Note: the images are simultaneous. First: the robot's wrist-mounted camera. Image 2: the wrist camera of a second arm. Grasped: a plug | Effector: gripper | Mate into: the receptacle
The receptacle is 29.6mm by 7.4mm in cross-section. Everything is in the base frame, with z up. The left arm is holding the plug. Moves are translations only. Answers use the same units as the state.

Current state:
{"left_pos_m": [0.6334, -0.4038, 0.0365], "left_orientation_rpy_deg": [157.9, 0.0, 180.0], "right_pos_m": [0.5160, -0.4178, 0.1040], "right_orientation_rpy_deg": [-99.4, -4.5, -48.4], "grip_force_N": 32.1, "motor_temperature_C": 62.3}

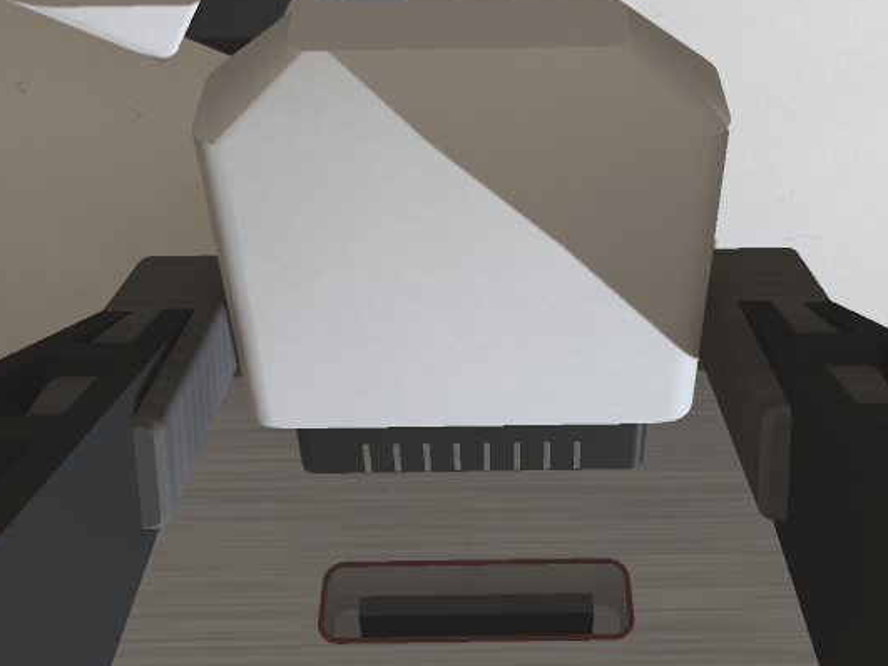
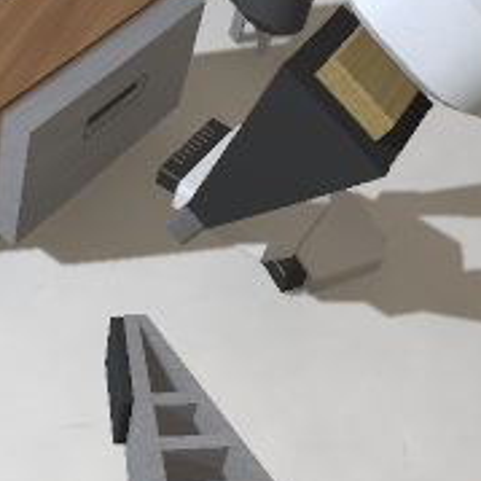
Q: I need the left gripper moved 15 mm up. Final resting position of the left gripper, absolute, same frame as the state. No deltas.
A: [0.6334, -0.4038, 0.0515]
